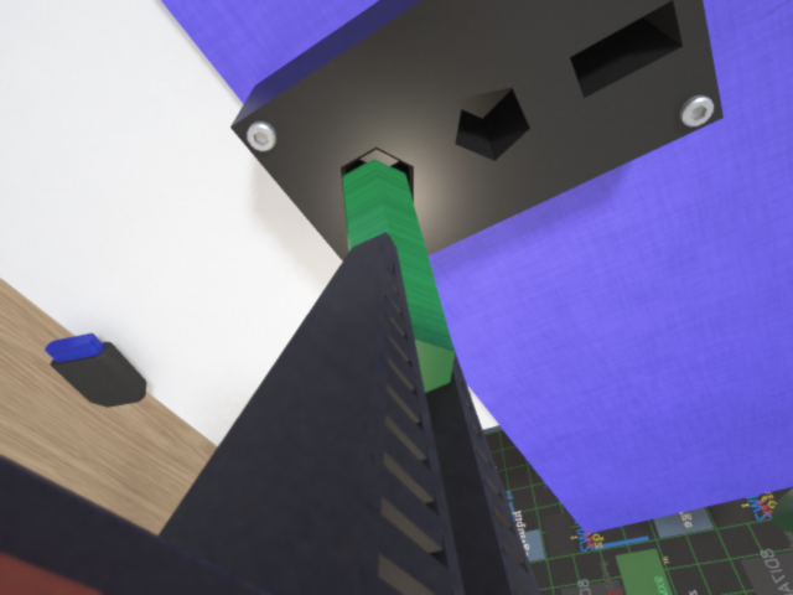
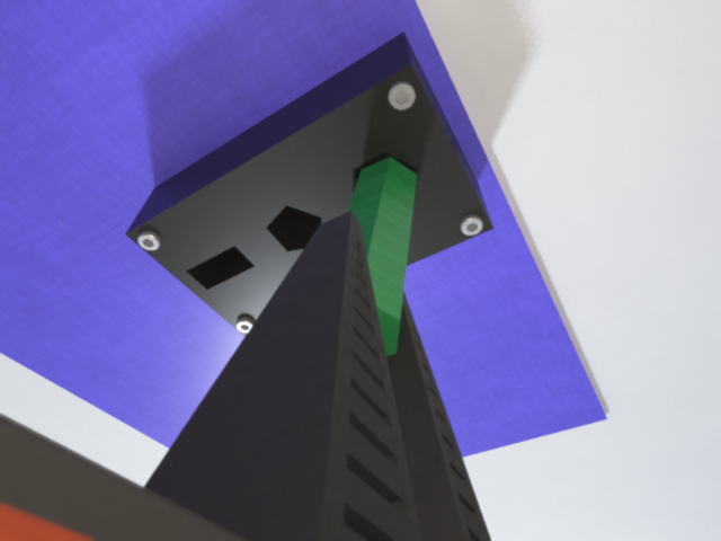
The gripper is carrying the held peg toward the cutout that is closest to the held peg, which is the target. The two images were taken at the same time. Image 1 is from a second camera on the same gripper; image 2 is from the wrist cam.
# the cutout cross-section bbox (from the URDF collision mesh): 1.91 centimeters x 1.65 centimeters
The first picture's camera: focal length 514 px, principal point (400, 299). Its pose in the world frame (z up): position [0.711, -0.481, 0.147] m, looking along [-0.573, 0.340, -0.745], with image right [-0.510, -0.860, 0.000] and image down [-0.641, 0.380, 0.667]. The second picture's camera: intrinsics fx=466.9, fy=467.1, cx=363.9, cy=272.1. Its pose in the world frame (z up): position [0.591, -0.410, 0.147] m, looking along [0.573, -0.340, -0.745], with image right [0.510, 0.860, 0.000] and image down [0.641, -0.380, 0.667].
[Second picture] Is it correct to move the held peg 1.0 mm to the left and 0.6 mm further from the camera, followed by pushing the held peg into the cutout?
No. Tilt the held peg's rear end 8° to the right and 4° further from the camera, pivoting on its tip. Twist it 2° anticlockwise, as seen from its rear end. Then make that move, and guide it straight in.
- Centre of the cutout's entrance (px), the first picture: (378, 185)
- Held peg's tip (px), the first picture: (374, 190)
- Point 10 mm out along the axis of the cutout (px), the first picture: (376, 206)
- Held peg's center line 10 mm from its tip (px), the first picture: (378, 213)
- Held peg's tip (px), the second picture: (388, 186)
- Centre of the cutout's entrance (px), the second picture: (384, 185)
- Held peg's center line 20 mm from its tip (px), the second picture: (380, 223)
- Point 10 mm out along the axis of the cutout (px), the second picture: (385, 204)
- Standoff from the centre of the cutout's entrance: 1.5 mm
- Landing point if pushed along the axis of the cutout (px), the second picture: (387, 183)
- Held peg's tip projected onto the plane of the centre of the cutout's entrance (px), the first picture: (374, 188)
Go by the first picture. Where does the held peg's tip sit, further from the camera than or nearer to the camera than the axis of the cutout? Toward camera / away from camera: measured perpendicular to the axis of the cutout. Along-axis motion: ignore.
Further
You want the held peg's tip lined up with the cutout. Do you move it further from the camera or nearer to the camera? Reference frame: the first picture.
Nearer
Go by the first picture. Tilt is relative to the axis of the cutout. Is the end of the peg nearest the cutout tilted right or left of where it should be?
left
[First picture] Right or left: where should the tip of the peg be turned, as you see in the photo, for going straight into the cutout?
right
